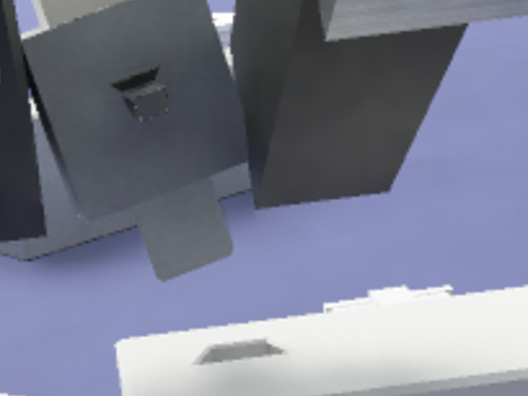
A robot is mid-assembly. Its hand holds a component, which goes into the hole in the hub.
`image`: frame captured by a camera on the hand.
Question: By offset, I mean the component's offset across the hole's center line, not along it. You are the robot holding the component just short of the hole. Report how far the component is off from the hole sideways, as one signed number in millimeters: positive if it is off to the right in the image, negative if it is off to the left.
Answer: -4 mm
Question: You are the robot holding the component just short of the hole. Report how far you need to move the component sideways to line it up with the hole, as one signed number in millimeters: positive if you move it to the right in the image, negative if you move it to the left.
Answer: +4 mm
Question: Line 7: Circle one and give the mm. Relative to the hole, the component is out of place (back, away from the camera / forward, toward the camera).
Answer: Back, away from the camera, 1 mm
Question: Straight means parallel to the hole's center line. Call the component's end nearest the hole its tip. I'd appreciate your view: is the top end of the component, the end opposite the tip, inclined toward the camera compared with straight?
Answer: No
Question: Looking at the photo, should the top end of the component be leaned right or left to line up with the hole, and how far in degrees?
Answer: Right, 13°
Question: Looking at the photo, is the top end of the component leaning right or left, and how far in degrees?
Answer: Left, 13°
